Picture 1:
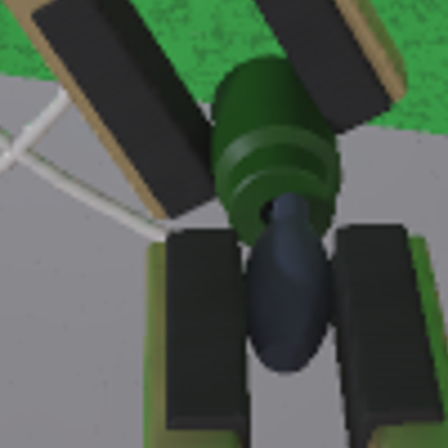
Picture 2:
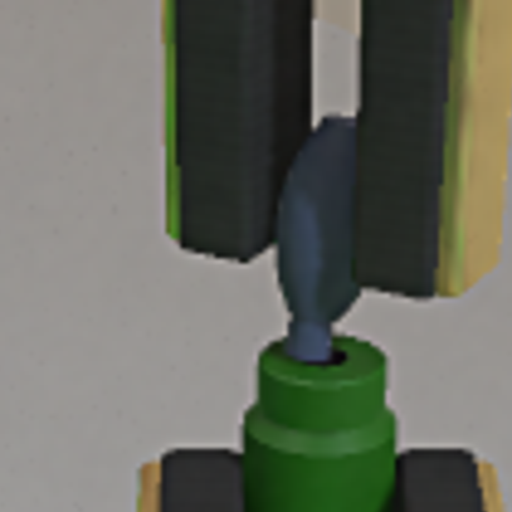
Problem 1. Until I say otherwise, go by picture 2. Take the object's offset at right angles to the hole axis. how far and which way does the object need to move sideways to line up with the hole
1.8 mm right

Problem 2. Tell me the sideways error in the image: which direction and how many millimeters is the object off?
Left, 1.8 mm

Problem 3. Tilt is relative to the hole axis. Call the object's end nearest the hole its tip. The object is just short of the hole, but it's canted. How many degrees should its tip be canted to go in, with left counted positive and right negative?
-9°

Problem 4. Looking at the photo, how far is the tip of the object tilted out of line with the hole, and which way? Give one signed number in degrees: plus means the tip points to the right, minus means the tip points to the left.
-9°

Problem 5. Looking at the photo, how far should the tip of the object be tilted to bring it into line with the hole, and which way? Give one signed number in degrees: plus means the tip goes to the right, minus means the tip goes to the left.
9°

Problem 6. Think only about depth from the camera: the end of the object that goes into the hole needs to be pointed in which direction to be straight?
Away from the camera

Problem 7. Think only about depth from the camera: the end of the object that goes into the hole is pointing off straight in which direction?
Toward the camera
